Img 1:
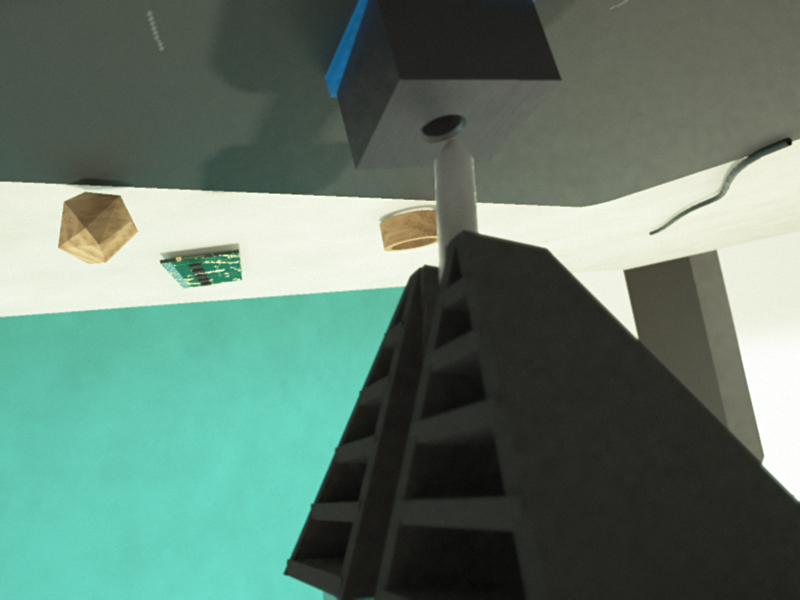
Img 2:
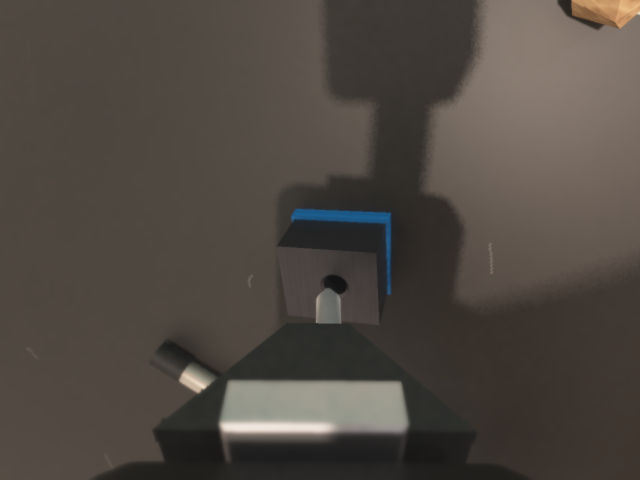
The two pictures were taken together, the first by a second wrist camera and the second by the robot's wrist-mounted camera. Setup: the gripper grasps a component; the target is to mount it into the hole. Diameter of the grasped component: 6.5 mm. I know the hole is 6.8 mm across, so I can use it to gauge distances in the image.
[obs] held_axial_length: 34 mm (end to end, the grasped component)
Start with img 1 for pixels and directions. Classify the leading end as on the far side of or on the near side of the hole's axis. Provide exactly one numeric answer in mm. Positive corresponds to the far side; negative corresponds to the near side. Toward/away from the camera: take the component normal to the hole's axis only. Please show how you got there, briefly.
Img 1: leading end at (452, 142), hole at (442, 129)
Img 2: leading end at (328, 291), hole at (334, 286)
Let g be the gap along the axis, d the offset away from img 1's camera, and s the offset to the right in img 1
s ≈ 0.9 mm
In img 1 it looks 2.6 mm out along the axis: 0.88 g + 0.47 d = 2.6
In img 2 it looks -1.2 mm across the axis (right is positive): -0.82 d - 0.57 s = -1.2
Solving: g = 2.5 mm, d = 0.8 mm
=> 0.8
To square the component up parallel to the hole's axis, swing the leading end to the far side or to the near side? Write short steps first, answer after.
If it were straight, the component would be seen about 63° from end-on
It's seen about 53° from end-on
Its rear end leans 63 - 53 = 10° to the near side, so its leading end points to the far side
=> near side
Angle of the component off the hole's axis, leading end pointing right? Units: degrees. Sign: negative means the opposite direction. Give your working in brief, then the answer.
Leading end at (452, 142)
10 mm back along its center line: (455, 194)
If it were straight, that would be at (468, 196)
The difference has a component of 11.9 px left
At about 6.26 px/mm, that's 11.9 / 6.26 = 1.9 mm
Its rear end leans asin(1.9 / 10) = 11° that way, so its leading end points right
=> 11
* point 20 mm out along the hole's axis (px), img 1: (475, 239)
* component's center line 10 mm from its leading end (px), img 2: (328, 315)
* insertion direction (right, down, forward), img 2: [0.27, -0.51, 0.82]
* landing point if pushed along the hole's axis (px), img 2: (330, 285)
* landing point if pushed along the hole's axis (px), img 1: (448, 129)
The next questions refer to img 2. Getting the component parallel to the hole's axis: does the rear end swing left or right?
left
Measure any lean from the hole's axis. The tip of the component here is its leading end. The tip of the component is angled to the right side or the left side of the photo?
It is angled to the left side.
